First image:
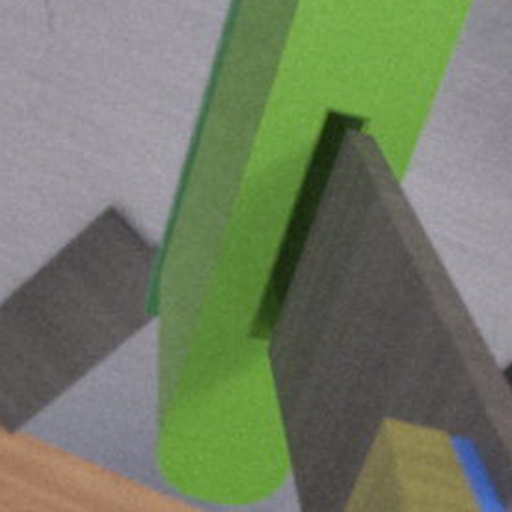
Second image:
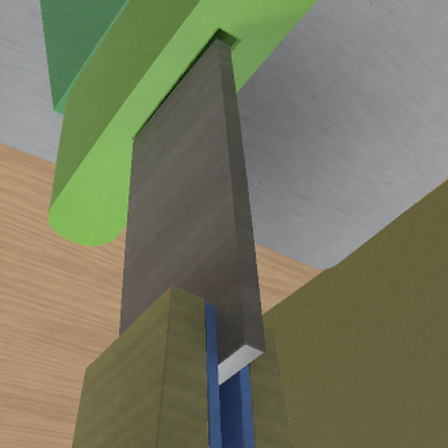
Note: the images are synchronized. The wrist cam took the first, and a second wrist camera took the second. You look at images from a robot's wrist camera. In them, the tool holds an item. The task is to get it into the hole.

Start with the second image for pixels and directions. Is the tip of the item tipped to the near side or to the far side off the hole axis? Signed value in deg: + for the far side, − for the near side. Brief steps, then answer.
If it were straight, the item would be seen about 32° from end-on
It's seen about 33° from end-on
Its tail end leans 33 - 32 = 1° to the far side, so its tip points to the near side
Final answer: -1
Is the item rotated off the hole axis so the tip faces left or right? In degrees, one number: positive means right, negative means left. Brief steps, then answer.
Tip at (179, 94)
50 mm back along its center line: (180, 268)
If it were straight, that would be at (192, 265)
The difference has a component of 12.4 px left
At about 6.42 px/mm, that's 12.4 / 6.42 = 1.9 mm
Its tail end leans asin(1.9 / 50) = 2° that way, so its tip points right
Final answer: 2
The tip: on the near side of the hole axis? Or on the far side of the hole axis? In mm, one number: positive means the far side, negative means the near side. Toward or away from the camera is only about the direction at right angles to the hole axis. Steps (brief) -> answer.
The second image: tip at (179, 94), hole at (183, 90)
The first image: tip at (317, 246), hole at (305, 235)
Let g be the gap along the axis, d the offset away from the second image's camera, and s the offset to the right in the second image
s ≈ -1.1 mm
In the second image it looks 0.7 mm out along the axis: 0.52 g + 0.85 d + 0.01 s = 0.7
In the first image it looks 1.7 mm out along the axis: 0.43 g - 0.89 d + 0.13 s = 1.7
Solving: g = 2.7 mm, d = -0.8 mm
Final answer: -0.8
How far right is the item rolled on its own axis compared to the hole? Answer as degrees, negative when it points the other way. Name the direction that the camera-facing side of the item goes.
1
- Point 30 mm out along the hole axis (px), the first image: (331, 353)
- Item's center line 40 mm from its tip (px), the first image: (373, 411)
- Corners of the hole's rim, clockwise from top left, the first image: (328, 112), (365, 121), (283, 347), (250, 339)
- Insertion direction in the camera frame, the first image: [0.04, -0.49, 0.87]
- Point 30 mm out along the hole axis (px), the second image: (191, 177)
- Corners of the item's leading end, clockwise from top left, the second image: (216, 37), (230, 45), (145, 146), (133, 139)
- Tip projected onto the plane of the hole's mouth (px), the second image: (178, 87)
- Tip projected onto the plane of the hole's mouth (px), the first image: (315, 237)
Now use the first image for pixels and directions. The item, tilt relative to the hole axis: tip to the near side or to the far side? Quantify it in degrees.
Far side, 1°
